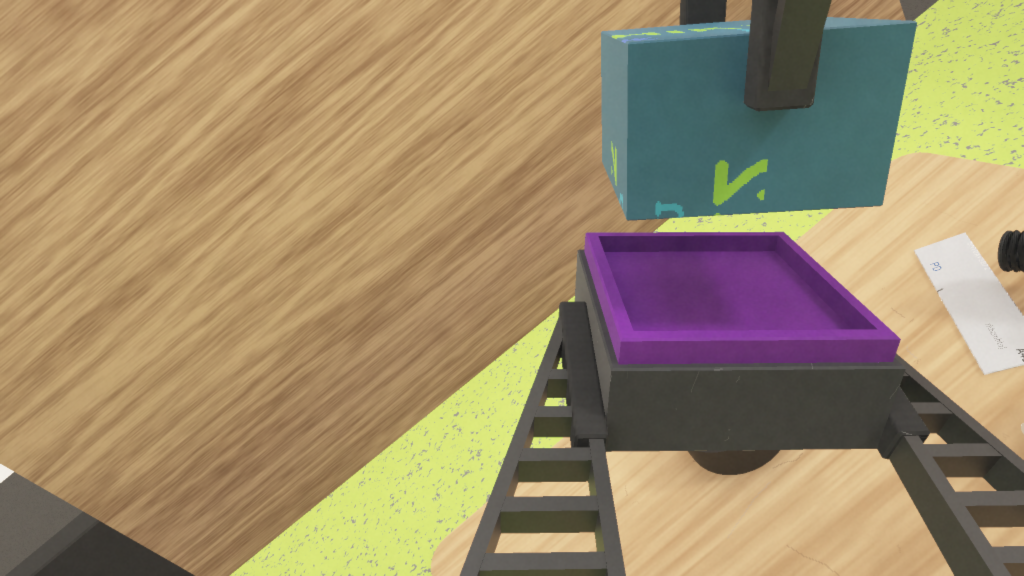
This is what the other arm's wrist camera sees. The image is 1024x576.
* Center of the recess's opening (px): (717, 275)
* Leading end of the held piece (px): (718, 181)
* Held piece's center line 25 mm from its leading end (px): (728, 40)
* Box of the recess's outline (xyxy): [598, 235, 877, 331]
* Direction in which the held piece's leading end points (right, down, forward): [0.07, 0.91, 0.42]
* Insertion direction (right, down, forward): [0.00, 0.89, 0.46]
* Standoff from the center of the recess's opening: 20 mm
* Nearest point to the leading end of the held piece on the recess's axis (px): (733, 181)
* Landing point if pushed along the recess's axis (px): (703, 275)
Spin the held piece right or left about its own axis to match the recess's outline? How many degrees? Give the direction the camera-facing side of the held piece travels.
Right, 2.9 degrees
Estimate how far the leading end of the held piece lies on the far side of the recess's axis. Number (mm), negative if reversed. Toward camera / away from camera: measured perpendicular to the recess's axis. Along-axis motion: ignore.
-1
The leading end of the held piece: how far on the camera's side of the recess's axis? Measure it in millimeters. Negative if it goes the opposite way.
1
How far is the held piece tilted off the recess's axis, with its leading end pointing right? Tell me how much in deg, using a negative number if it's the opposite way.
4.9
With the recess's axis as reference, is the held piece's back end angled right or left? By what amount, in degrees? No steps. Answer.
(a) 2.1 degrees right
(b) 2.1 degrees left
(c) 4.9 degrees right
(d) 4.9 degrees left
d
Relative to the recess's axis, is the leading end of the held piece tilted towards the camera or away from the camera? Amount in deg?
Towards, 1.0 degrees
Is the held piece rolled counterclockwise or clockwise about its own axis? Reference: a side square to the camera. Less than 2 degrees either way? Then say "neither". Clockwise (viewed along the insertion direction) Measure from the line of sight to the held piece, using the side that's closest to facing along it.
Counterclockwise
